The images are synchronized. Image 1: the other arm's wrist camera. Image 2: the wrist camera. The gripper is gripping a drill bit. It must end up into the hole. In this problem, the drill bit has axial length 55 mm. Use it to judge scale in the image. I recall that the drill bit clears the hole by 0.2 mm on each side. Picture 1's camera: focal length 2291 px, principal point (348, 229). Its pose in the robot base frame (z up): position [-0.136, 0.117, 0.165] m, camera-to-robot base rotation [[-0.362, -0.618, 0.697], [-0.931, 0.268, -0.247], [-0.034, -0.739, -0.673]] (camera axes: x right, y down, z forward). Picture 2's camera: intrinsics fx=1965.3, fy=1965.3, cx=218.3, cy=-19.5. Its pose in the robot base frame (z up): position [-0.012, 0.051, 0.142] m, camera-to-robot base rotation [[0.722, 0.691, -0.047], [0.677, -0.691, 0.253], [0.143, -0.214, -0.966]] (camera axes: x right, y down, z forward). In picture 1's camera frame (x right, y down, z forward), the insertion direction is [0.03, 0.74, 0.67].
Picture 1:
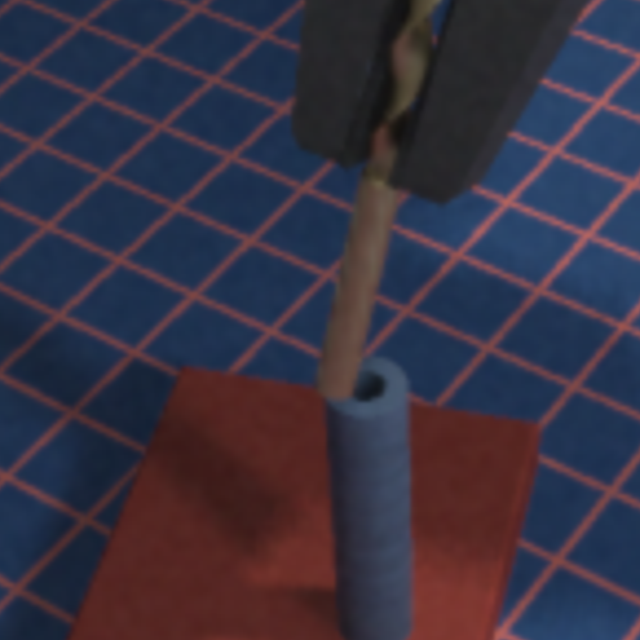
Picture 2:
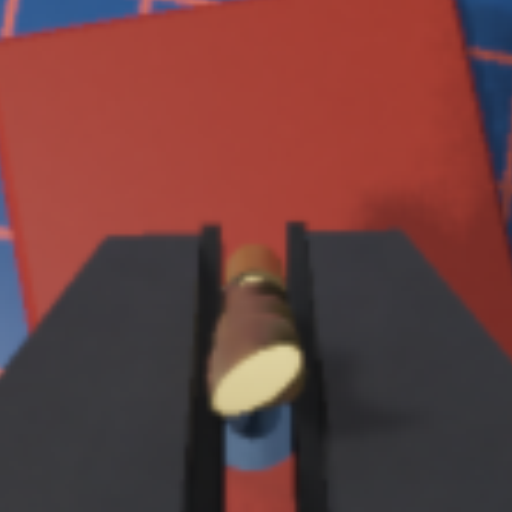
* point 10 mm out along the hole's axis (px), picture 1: (362, 309)

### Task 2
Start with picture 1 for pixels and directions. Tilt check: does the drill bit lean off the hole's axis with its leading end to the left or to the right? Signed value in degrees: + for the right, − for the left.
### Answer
-11.8
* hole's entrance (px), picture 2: (252, 409)
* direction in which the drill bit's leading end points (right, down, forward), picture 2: [0.02, 0.08, 1.00]

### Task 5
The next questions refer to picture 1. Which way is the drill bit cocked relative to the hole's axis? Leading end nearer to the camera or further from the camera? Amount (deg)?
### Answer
3.1° nearer

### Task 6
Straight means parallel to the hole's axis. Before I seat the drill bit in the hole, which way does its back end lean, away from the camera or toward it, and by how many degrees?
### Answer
Away from the camera, by 3.1 degrees.

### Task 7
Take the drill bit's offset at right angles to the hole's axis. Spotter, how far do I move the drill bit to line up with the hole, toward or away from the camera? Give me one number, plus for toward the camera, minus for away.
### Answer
-8.1 mm

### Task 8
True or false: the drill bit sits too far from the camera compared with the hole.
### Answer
False
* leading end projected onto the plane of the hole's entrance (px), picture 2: (235, 280)
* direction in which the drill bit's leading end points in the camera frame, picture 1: [-0.17, 0.77, 0.62]
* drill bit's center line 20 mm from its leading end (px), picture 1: (373, 214)
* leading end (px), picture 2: (254, 271)
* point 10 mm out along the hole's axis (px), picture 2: (278, 408)
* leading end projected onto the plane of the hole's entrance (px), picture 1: (337, 451)
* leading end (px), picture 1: (333, 388)
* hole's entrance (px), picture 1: (365, 386)
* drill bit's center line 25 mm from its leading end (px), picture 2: (255, 306)

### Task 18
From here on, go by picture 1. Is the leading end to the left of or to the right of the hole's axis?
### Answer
left

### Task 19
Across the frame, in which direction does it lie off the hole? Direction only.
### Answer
left
